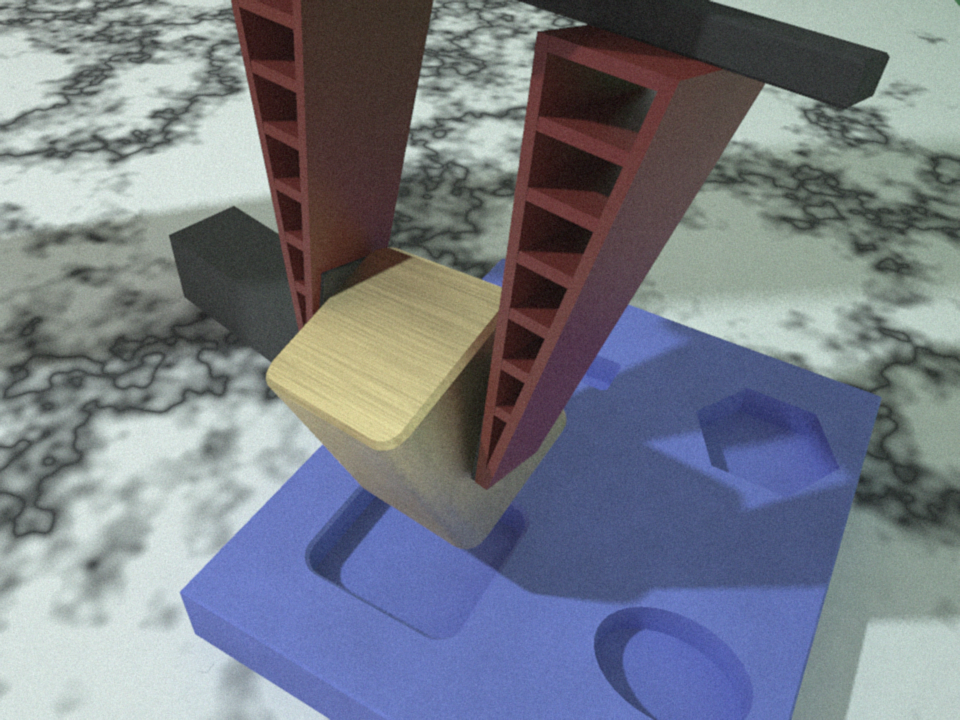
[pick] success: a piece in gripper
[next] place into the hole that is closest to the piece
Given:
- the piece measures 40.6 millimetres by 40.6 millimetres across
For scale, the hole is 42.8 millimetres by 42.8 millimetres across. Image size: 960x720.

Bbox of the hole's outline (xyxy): [298, 447, 533, 645]

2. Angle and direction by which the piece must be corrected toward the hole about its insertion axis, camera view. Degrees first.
10° counterclockwise

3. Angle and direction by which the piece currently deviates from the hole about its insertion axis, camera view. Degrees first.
10° clockwise
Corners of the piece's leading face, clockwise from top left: [451, 363], [569, 418], [472, 552], [357, 479]
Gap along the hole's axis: 24.3 mm
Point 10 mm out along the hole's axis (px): [419, 512]

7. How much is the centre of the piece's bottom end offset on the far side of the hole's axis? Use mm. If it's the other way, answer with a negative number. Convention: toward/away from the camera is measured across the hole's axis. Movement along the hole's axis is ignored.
7.8

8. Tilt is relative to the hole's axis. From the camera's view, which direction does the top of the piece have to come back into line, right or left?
Right

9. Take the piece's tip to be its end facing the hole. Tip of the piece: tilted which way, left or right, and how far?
22° to the right
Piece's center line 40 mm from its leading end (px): [393, 350]
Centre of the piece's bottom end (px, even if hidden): [460, 449]
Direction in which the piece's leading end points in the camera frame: [0.32, 0.58, 0.75]
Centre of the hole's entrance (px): [420, 536]
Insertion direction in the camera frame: [-0.05, 0.74, 0.68]
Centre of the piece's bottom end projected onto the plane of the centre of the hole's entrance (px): [458, 511]

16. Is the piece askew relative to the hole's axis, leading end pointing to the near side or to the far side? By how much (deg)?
Far side, 9°
